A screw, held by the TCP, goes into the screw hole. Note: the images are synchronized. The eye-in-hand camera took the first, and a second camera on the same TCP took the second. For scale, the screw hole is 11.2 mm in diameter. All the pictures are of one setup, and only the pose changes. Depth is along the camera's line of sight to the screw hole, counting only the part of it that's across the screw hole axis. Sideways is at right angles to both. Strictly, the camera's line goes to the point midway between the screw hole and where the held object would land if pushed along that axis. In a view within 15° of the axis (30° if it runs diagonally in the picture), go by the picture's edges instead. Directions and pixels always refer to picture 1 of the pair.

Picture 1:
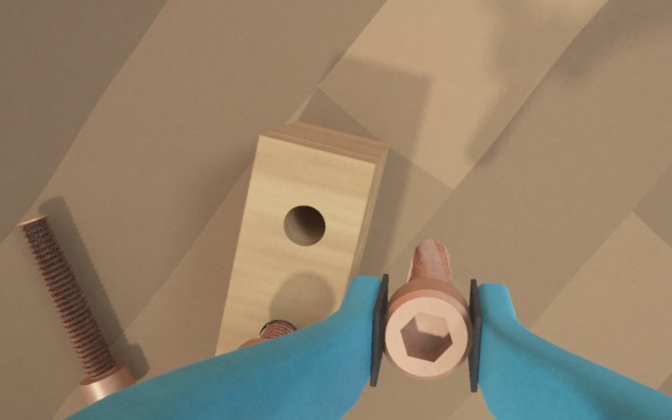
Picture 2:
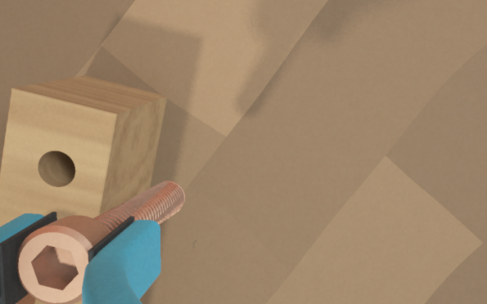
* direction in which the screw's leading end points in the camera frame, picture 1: [0.00, -0.11, 0.99]

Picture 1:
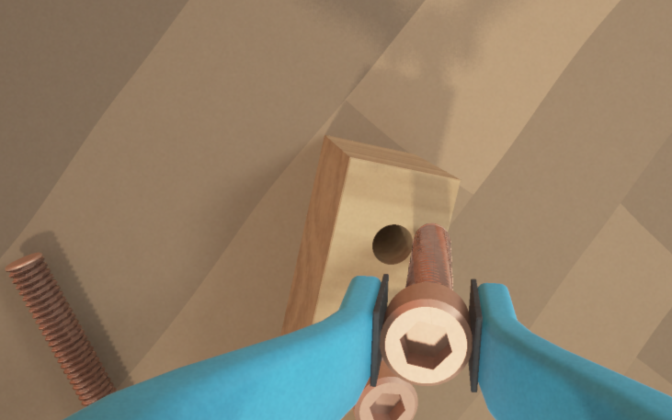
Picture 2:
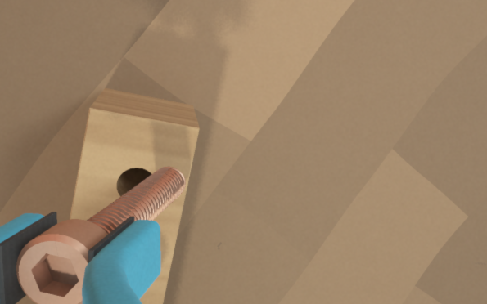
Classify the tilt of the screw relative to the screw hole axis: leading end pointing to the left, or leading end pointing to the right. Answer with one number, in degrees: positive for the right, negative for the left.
18
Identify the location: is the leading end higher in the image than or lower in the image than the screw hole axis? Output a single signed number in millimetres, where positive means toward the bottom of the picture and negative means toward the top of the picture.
-1.5
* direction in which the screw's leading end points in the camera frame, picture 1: [0.01, -0.20, 0.98]

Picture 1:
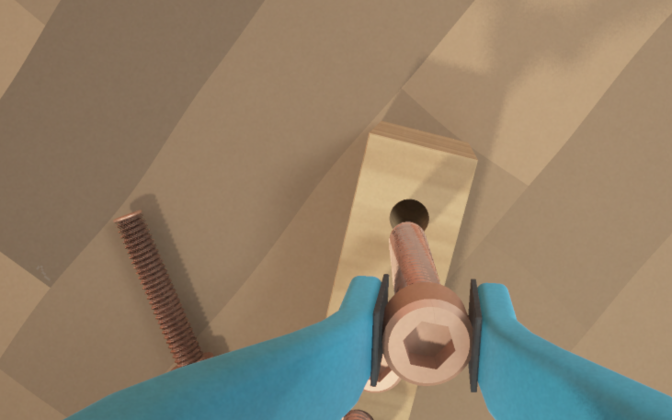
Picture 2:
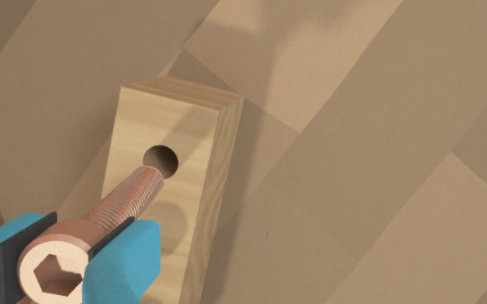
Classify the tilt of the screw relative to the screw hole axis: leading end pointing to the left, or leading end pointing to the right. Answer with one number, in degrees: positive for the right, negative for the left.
-5
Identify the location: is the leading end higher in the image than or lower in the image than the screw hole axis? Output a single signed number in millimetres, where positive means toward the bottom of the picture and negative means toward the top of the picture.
2.9
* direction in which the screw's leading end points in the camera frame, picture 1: [-0.10, -0.20, 0.97]

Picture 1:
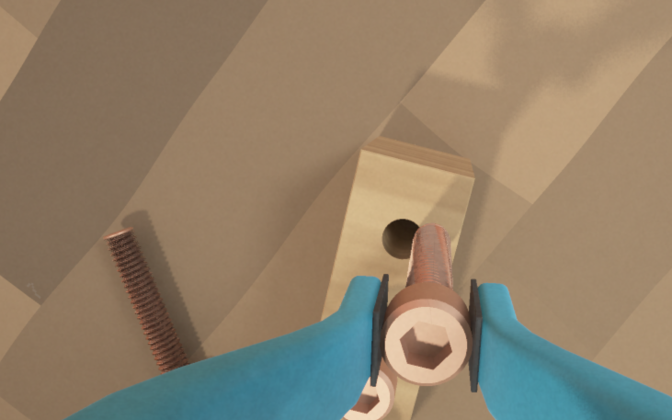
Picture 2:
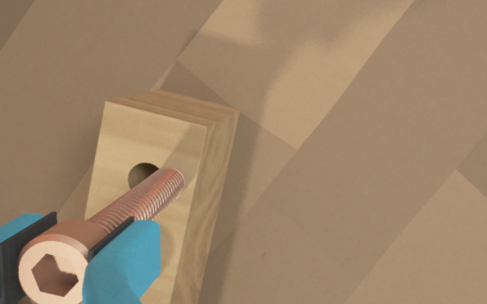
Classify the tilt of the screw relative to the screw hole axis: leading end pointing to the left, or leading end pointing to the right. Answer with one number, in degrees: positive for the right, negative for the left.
-1
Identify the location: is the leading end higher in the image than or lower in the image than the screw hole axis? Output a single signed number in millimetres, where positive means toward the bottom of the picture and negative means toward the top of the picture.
-0.2
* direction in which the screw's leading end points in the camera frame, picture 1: [0.01, -0.20, 0.98]

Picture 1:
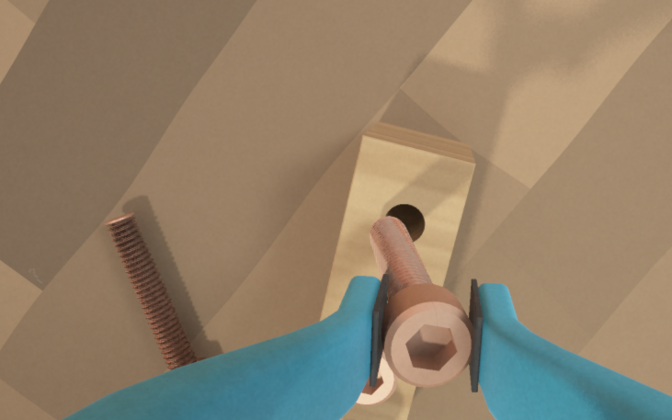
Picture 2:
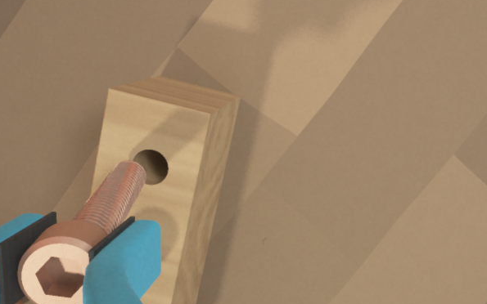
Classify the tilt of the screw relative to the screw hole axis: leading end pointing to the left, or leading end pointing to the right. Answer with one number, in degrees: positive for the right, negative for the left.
-11
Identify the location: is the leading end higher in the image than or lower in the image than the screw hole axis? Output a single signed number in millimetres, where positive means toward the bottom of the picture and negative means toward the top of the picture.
1.1
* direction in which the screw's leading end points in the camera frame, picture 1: [-0.18, -0.23, 0.96]

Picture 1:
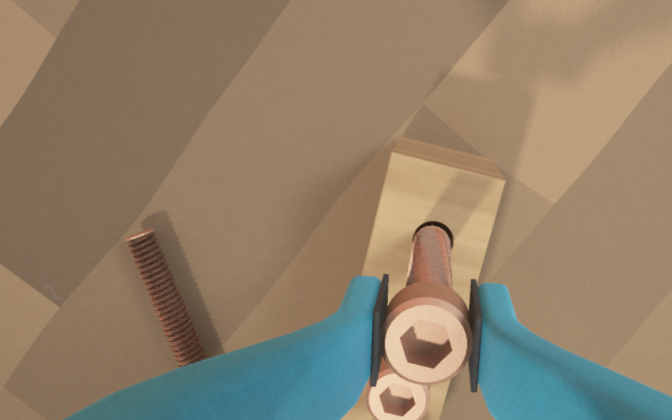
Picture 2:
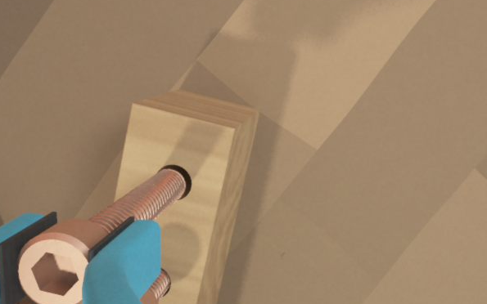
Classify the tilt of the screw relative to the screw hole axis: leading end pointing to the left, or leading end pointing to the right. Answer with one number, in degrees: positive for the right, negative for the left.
0
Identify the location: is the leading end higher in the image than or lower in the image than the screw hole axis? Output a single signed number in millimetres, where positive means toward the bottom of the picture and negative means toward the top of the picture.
0.0
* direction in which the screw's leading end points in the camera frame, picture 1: [0.01, -0.18, 0.98]
